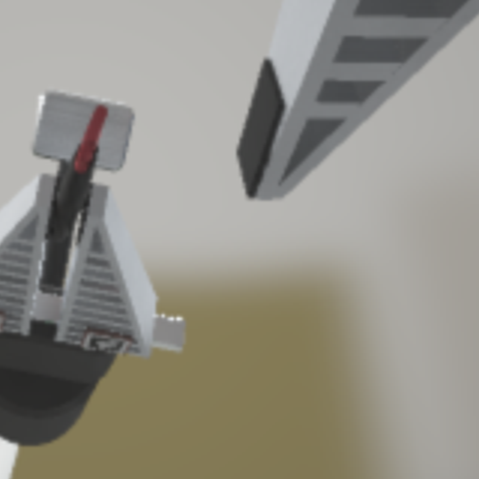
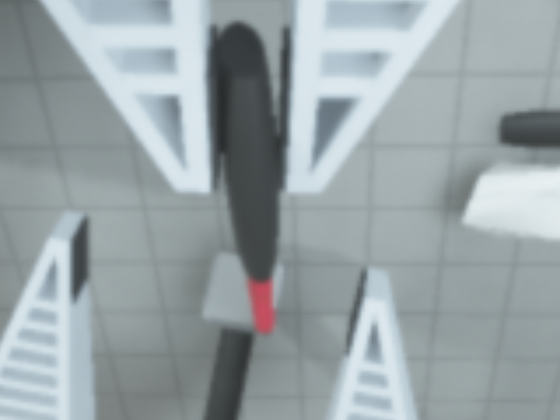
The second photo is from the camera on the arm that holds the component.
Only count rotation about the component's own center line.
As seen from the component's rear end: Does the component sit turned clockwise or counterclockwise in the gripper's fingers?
counterclockwise
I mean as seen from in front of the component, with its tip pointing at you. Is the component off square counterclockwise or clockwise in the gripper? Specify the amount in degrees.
10° clockwise
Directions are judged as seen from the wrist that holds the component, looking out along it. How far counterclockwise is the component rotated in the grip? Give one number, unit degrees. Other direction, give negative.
10
